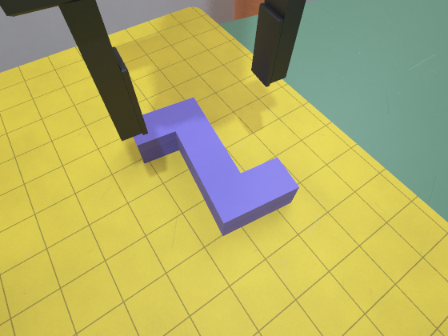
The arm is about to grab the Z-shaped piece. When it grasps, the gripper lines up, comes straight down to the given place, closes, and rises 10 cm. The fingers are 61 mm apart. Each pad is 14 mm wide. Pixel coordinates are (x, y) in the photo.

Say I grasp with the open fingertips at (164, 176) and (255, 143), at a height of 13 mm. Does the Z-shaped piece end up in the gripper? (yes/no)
yes
